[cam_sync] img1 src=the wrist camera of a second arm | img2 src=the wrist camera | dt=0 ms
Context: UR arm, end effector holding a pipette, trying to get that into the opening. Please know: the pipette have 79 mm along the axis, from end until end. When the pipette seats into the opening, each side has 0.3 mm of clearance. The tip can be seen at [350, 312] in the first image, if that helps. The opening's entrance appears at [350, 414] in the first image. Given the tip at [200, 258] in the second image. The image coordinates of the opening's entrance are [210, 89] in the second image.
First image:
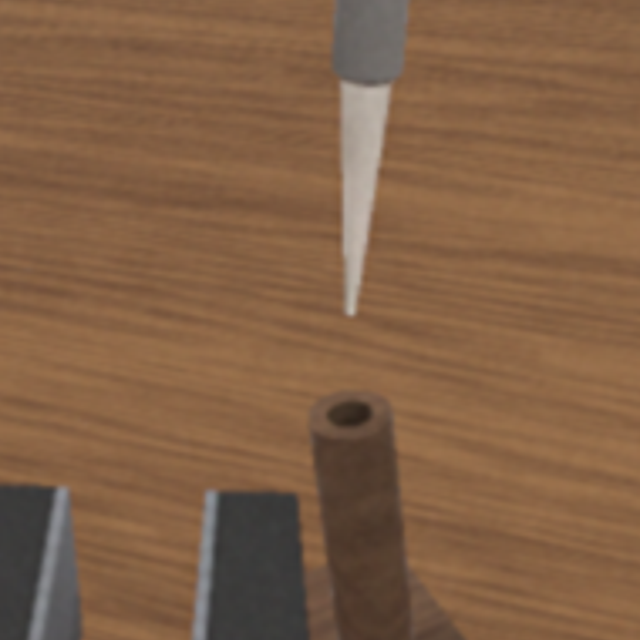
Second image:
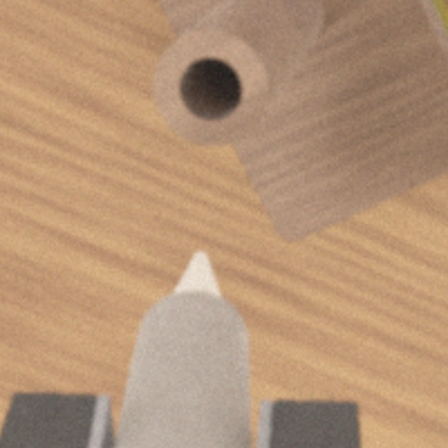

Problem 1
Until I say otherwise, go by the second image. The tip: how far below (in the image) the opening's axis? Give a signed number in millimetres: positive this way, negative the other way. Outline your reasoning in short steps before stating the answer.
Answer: Tip at [200, 258], opening at [210, 89]
Gap along the axis ≈ 25.9 mm
Pushed straight in, it lands at [238, 196]
Its miss has a component of 107.2 px down in the image
Scale that way ≈ 8.72 px/mm
Offset = 107.2 / 8.72 = 12.3 mm
=> 12.3

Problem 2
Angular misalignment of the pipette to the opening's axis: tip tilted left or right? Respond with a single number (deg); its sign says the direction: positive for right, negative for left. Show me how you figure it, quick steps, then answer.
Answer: Tip at [200, 258]
50 mm back along its center line: [188, 395]
If it were straight, that would be at [87, 442]
The difference has a component of 101.2 px right
At about 13.47 px/mm, that's 101.2 / 13.47 = 7.5 mm
Its tail end leans asin(7.5 / 50) = 9° that way, so its tip points left
=> -9

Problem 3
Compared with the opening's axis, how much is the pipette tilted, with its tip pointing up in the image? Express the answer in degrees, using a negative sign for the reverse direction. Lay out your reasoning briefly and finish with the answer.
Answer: Tip at [200, 258]
50 mm back along its center line: [188, 395]
If it were straight, that would be at [87, 442]
The difference has a component of 46.0 px up in the image
At about 12.74 px/mm, that's 46.0 / 12.74 = 3.6 mm
Its tail end leans asin(3.6 / 50) = 4° that way, so its tip points down in the image
=> -4
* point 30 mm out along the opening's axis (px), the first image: [330, 243]
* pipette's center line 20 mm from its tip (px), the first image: [359, 177]
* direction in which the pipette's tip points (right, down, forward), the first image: [-0.05, 0.83, 0.55]
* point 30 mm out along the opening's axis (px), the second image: [160, 145]
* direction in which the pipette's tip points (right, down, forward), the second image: [-0.08, -0.27, 0.96]
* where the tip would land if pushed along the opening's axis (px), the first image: [366, 461]
